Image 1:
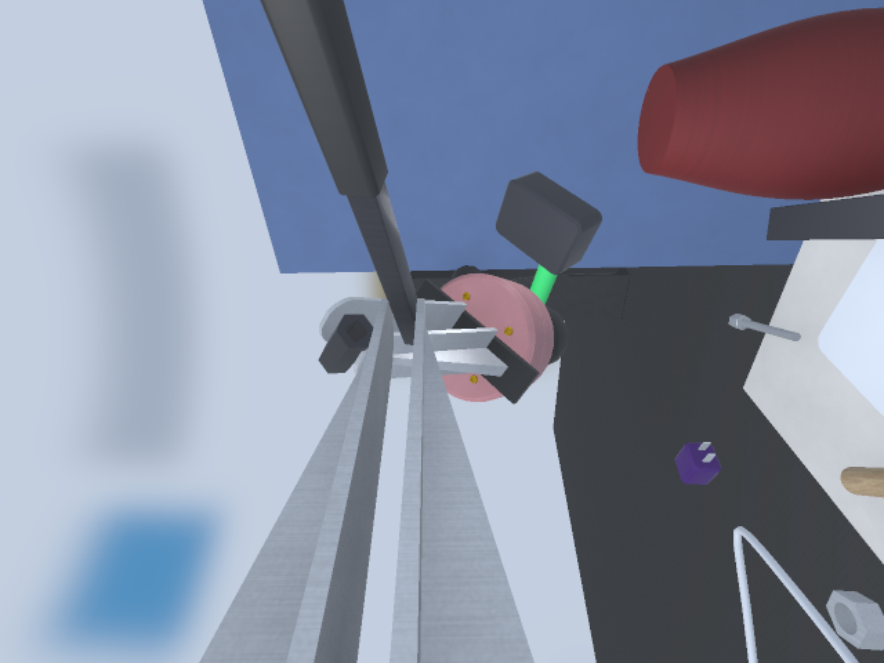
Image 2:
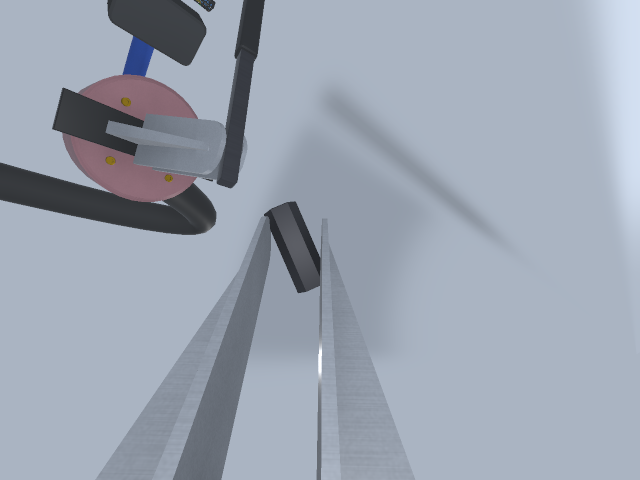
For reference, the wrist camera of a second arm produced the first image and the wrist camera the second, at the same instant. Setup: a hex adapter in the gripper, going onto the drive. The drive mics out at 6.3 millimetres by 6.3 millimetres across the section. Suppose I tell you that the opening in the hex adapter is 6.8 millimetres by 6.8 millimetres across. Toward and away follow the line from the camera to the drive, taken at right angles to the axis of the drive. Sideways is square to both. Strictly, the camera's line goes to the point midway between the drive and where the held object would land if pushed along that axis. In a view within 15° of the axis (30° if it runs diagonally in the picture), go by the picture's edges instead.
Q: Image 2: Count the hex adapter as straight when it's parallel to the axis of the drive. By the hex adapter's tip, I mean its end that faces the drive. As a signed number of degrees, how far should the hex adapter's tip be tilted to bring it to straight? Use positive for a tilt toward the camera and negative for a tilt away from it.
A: -12.8°
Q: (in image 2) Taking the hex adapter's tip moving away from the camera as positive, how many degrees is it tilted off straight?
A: -12.8°
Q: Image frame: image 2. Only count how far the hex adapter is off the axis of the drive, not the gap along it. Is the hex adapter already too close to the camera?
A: No
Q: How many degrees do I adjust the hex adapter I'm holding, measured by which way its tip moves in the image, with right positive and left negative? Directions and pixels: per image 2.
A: 29.1°
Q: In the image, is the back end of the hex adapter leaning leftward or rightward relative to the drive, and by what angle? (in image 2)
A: Rightward, 29.1°
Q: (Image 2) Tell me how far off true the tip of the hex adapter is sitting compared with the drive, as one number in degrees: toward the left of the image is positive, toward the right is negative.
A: 29.1°
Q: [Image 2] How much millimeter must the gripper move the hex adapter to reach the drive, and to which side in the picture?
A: 22 mm to the left
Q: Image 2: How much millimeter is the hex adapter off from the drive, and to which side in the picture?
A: 22 mm to the right
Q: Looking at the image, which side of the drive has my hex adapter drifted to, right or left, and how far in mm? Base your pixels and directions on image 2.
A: Right, 22 mm
